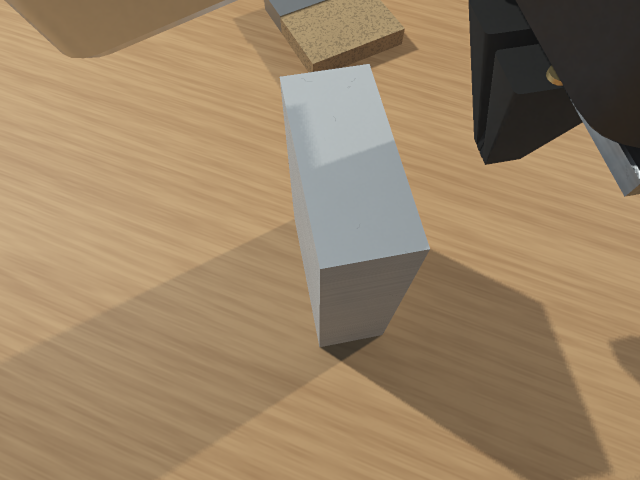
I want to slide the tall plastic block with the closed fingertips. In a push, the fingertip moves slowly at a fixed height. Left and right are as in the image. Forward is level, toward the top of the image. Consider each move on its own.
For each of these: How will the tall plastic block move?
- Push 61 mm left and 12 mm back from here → It starts to tip over.
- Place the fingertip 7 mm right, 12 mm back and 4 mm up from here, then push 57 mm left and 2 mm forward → It starts to tip over.
